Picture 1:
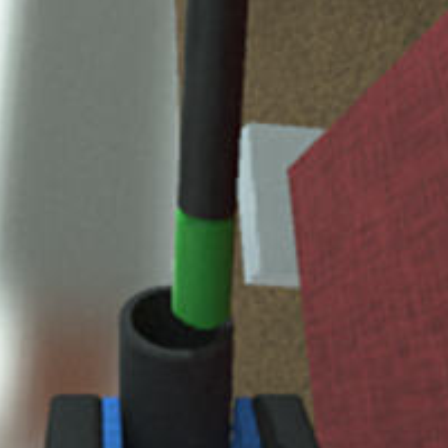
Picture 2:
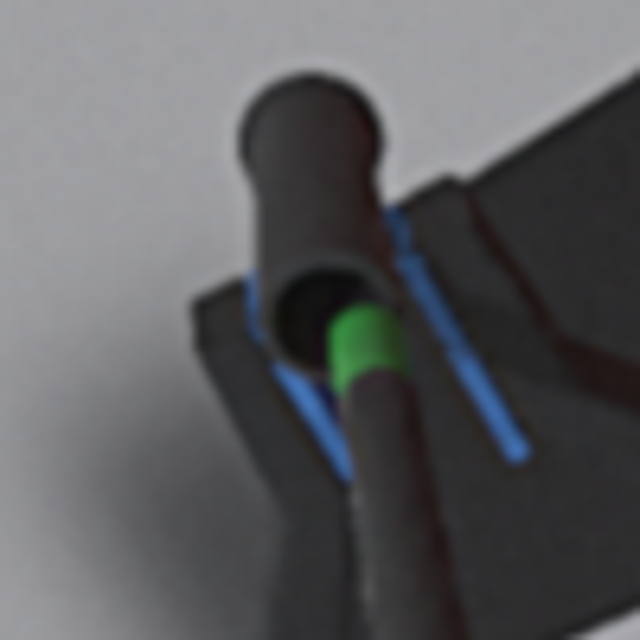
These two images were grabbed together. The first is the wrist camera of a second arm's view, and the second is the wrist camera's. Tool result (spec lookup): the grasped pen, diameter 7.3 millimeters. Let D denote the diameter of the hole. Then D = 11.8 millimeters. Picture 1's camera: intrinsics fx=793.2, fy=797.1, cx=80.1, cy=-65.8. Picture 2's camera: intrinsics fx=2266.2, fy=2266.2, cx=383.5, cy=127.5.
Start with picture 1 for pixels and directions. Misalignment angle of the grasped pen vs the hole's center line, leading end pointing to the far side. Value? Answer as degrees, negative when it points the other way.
-2
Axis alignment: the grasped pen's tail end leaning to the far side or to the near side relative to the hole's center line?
far side
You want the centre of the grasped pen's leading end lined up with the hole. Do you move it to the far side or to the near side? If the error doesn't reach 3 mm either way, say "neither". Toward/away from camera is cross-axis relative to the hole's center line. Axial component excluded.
neither
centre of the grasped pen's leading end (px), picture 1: (201, 315)
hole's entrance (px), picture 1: (176, 318)
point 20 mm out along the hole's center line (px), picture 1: (179, 171)
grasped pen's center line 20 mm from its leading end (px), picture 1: (209, 161)
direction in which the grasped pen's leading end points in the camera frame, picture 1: [-0.03, 0.99, 0.14]
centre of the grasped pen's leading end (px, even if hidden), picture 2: (367, 338)
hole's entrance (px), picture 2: (329, 319)
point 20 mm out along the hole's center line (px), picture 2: (339, 415)
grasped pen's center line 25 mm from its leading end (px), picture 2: (388, 453)
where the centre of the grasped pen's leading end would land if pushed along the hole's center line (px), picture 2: (366, 328)
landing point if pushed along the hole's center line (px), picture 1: (200, 332)
